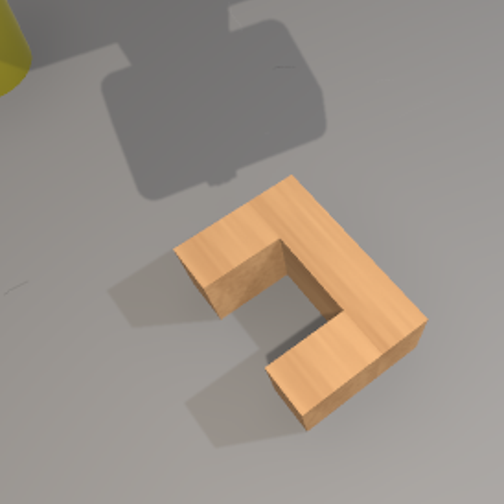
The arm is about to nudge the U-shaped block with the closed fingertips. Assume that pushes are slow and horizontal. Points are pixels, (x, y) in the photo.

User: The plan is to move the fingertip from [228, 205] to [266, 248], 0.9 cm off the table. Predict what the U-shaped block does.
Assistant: It slides along with almost no turn.
